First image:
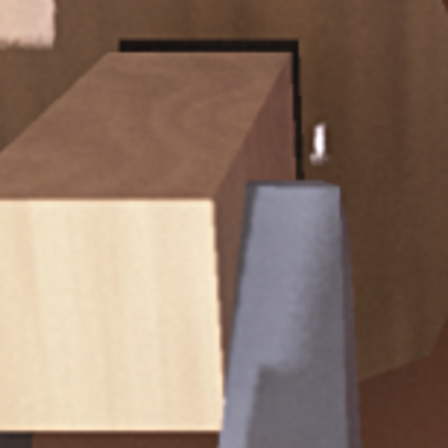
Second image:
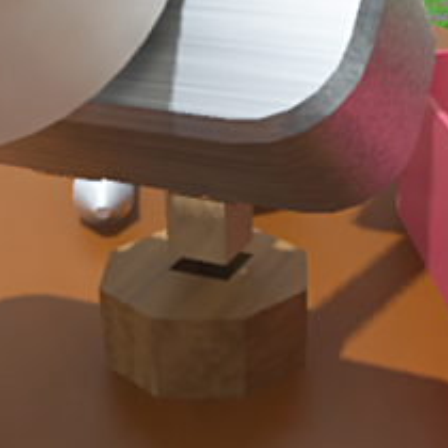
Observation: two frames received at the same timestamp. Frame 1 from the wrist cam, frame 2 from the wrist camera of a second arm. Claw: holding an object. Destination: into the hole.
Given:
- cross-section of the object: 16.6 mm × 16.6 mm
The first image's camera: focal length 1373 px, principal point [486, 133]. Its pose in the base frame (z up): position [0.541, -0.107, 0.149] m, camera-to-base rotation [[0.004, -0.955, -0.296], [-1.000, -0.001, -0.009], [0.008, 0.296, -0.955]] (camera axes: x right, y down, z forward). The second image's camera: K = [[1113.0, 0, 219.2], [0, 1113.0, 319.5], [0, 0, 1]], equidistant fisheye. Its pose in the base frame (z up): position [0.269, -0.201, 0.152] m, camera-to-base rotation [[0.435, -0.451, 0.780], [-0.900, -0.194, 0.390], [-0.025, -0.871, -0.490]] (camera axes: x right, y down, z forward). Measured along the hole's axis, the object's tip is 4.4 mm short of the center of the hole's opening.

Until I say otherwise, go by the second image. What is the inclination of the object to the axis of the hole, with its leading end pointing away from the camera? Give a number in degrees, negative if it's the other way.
0
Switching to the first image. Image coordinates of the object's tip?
[204, 138]
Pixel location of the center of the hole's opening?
[213, 124]
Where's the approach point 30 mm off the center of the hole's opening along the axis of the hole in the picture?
[140, 240]
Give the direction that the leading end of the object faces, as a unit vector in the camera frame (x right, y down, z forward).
[-0.01, -0.30, 0.96]
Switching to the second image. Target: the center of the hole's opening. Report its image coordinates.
[211, 261]
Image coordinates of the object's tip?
[210, 246]
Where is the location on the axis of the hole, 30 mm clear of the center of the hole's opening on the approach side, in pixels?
[207, 154]
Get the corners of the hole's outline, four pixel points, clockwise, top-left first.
[167, 269], [197, 243], [254, 254], [226, 281]
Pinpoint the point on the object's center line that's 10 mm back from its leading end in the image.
[209, 211]
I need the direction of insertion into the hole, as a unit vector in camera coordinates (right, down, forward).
[0.02, 0.87, 0.49]
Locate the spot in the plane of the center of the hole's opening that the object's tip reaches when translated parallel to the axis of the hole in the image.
[211, 261]
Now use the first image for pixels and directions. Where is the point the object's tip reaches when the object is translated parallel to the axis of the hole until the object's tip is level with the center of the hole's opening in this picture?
[213, 124]
